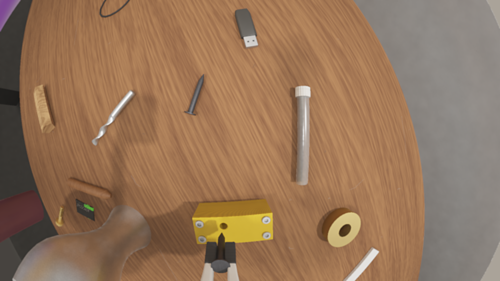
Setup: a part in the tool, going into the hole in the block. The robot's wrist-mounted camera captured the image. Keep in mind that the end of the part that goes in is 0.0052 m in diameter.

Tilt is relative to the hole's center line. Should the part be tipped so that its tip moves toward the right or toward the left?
Its tip should move toward the right.

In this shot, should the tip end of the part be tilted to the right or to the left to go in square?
It should be tilted to the right.

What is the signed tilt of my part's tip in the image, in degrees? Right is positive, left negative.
-2°
